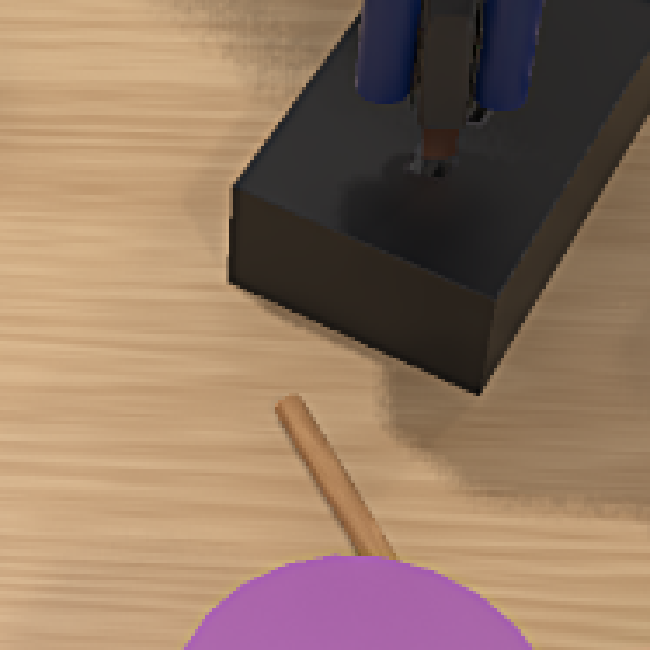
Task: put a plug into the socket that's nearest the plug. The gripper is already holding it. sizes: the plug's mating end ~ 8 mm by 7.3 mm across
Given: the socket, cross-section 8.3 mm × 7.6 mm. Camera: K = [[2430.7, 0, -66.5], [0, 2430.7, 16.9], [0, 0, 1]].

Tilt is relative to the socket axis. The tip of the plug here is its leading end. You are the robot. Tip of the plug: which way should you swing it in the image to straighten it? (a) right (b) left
b
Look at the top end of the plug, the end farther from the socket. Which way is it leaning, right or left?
Left
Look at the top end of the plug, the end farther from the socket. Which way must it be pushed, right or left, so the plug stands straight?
Right
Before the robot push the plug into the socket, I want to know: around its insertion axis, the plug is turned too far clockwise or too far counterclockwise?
Too far counterclockwise
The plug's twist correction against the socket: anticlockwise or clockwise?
The twist correction is clockwise.
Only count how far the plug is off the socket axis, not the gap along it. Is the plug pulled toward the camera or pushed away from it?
pushed
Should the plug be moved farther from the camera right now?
No
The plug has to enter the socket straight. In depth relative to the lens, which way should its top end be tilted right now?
Away from the lens
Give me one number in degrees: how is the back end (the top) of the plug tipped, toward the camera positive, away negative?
+4°
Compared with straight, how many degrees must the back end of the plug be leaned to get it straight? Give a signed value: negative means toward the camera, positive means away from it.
+4°
